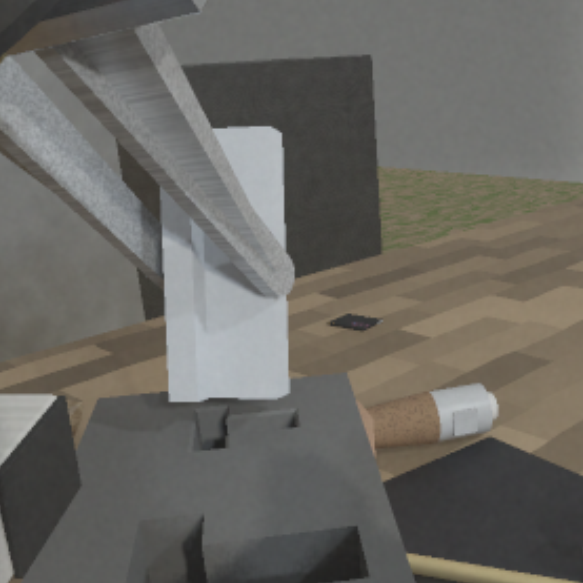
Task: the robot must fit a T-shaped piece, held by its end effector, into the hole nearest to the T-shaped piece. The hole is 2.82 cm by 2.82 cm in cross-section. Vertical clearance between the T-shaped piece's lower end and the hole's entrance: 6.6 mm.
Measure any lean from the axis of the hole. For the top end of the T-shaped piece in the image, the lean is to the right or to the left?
right
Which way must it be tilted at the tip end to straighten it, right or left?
right
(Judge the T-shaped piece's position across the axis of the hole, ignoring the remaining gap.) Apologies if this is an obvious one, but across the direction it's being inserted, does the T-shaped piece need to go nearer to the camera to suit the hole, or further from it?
nearer
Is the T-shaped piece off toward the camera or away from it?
away
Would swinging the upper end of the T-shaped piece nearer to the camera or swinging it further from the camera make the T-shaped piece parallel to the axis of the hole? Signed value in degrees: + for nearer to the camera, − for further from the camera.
14
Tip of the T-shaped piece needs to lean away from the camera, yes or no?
Yes
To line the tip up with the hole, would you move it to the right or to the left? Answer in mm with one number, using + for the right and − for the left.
1.6
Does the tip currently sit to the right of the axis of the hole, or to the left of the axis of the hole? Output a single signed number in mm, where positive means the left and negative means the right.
1.6
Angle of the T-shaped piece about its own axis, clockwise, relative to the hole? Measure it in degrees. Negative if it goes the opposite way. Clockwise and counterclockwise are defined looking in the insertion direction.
19
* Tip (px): (236, 395)
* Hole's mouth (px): (245, 423)
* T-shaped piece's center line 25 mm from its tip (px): (233, 307)
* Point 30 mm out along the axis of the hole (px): (232, 321)
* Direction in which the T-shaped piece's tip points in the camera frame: [0.01, 0.99, 0.11]
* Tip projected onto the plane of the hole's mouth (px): (238, 416)
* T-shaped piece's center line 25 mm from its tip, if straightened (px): (225, 311)
